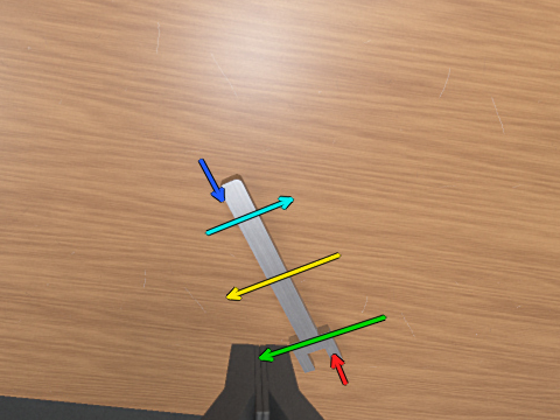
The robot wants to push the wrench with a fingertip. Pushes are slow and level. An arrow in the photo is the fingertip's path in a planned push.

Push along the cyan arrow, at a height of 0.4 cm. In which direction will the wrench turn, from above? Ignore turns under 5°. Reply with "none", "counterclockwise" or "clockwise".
clockwise
